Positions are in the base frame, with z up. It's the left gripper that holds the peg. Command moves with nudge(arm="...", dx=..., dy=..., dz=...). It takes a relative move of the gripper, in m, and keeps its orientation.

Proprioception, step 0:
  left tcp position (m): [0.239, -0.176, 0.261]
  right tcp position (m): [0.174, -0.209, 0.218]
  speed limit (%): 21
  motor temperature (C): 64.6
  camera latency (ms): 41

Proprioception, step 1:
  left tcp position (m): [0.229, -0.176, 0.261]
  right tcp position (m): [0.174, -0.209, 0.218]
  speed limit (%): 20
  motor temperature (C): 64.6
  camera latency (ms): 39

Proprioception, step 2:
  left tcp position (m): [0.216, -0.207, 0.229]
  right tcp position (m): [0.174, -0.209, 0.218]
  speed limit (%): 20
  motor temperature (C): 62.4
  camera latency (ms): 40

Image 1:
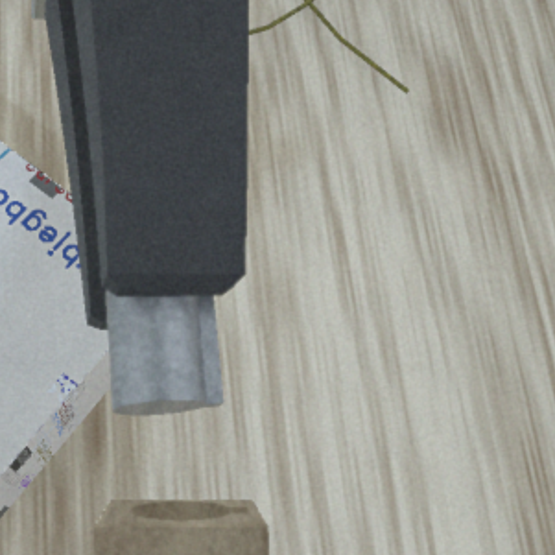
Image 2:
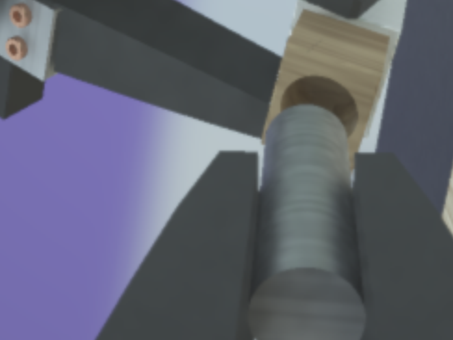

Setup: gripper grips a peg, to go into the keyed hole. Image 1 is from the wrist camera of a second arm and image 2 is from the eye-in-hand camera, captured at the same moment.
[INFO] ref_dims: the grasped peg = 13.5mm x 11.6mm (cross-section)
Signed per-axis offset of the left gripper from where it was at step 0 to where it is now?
[-0.023, -0.031, -0.032]
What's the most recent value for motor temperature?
62.4 C
